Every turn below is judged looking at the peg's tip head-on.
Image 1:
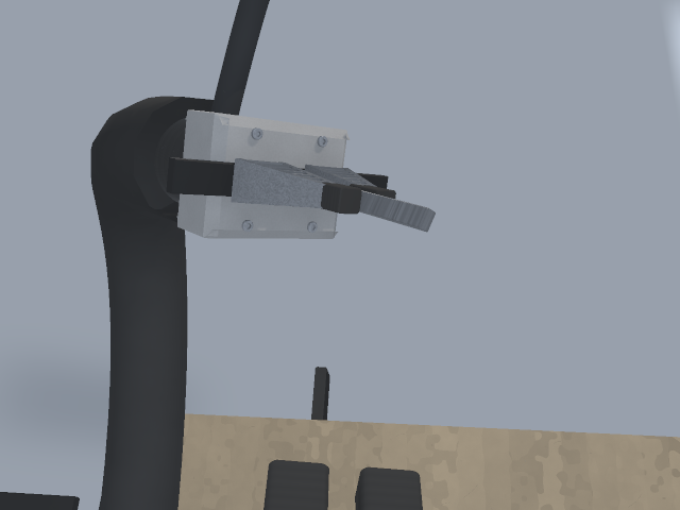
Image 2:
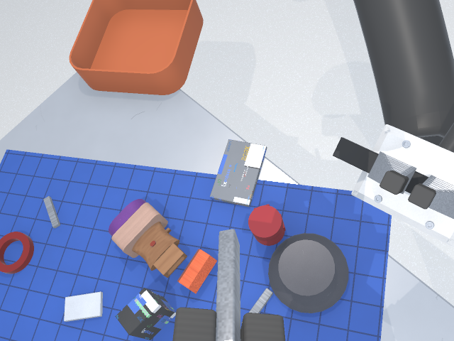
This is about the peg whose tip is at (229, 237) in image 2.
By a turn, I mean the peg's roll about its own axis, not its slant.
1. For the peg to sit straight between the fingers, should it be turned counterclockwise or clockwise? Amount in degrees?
counterclockwise, 20°
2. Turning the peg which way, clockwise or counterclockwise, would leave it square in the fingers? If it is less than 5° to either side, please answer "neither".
counterclockwise
